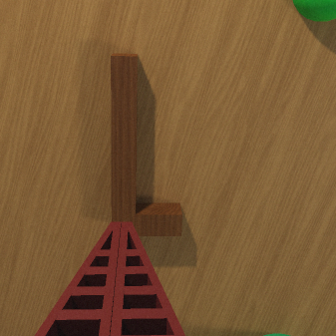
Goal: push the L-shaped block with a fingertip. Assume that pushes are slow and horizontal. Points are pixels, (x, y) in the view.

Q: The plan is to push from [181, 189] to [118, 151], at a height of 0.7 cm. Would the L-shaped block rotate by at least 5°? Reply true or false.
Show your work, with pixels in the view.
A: In the view, it goes mostly left.
The center of mass is at [131, 162].
The push's line passes through the center of mass.
Pushing left, through the center of mass, slides it with almost no turn.
Answer: false
